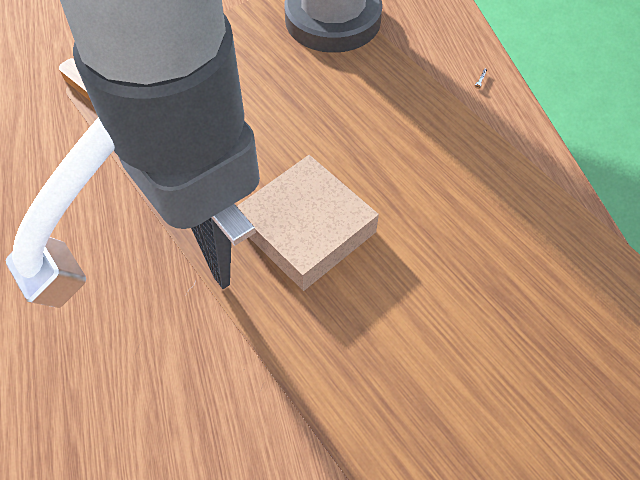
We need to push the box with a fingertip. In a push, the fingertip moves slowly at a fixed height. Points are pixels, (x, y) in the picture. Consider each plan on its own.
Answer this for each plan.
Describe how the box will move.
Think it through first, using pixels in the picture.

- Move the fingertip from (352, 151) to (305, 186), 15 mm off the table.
Center of mass: (306, 220)
Looking along the push, its line passes 22 mm right of the center of mass.
Pushing on the right turns it counterclockwise.
Answer: It slides, and turns counterclockwise by about 10° (seen from above).

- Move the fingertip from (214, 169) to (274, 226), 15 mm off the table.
Center of mass: (306, 220)
Looking along the push, its line passes 22 mm right of the center of mass.
Pushing on the right turns it counterclockwise.
Answer: It slides, and turns counterclockwise by about 25° (seen from above).

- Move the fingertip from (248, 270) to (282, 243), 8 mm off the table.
Center of mass: (306, 220)
Looking along the push, its line passes 1 mm right of the center of mass.
That leaves almost no lever to turn it.
Answer: It slides along with almost no turn.

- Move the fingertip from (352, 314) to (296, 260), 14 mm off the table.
Center of mass: (306, 220)
Looking along the push, its line passes 28 mm left of the center of mass.
Pushing on the left turns it clockwise.
Answer: It slides, and turns clockwise by about 15° (seen from above).

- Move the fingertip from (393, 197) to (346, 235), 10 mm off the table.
Center of mass: (306, 220)
Looking along the push, its line passes 28 mm left of the center of mass.
Pushing on the left turns it clockwise.
Answer: It slides, and turns clockwise by about 20° (seen from above).

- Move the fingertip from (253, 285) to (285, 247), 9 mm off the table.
Center of mass: (306, 220)
The line of the push goes through the center of mass.
That leaves almost no lever to turn it.
Answer: It slides along with almost no turn.
